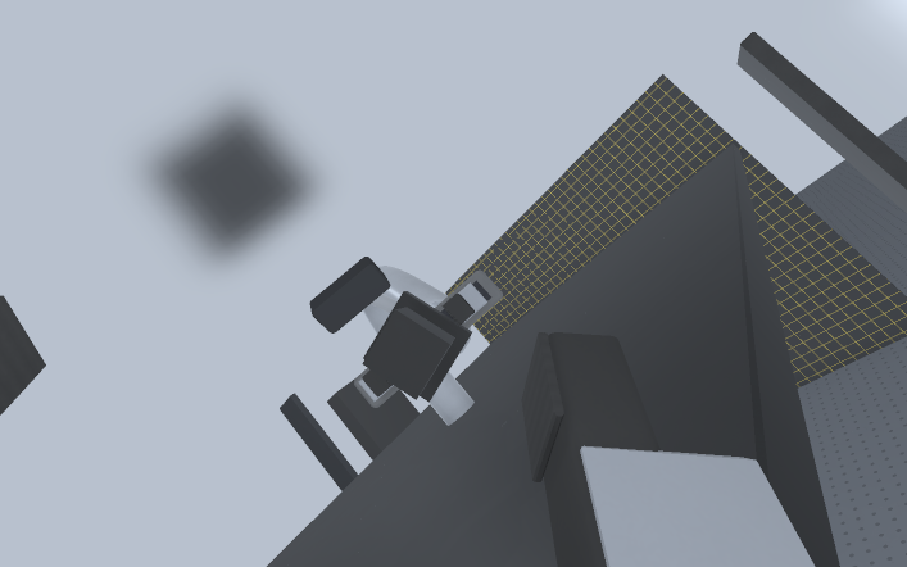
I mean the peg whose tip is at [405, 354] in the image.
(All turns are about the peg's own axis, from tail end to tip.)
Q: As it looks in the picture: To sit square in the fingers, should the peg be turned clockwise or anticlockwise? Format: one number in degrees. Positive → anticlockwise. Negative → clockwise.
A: -17
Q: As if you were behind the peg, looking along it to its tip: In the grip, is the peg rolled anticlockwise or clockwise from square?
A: clockwise
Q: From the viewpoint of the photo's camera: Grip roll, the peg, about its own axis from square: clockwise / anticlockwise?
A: anticlockwise
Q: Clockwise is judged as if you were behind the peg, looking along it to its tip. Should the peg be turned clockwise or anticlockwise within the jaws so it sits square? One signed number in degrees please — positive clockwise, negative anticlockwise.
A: -17
